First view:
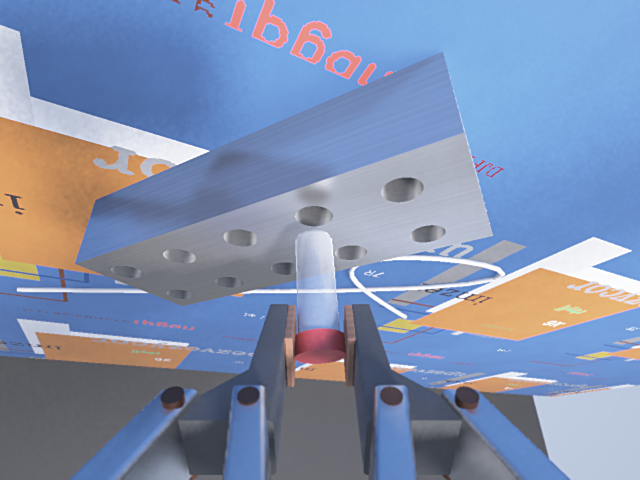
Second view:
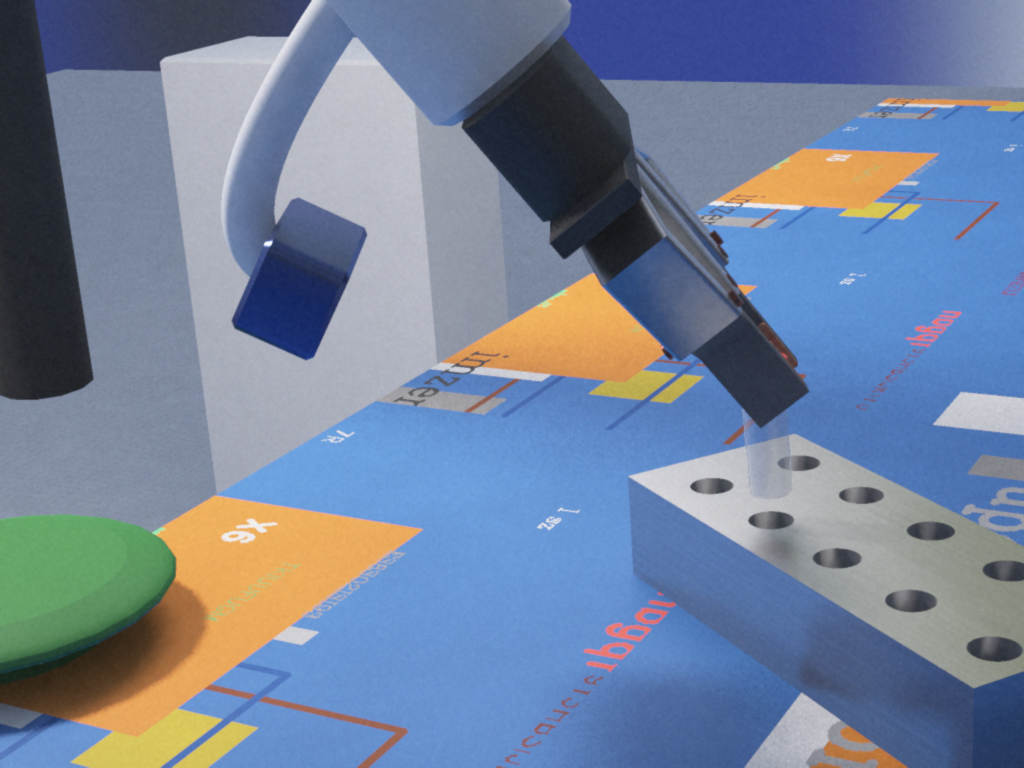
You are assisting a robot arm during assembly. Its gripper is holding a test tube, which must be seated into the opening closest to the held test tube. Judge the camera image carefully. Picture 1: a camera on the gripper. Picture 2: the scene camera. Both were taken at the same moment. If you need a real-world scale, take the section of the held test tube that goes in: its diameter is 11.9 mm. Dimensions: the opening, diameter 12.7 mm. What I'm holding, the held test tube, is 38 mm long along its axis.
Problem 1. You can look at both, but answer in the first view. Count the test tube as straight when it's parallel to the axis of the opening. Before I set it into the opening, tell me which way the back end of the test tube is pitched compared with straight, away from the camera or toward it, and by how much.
Toward the camera by 3°
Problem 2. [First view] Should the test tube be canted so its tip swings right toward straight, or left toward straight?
Right
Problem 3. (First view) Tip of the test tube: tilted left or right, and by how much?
Left by 3°
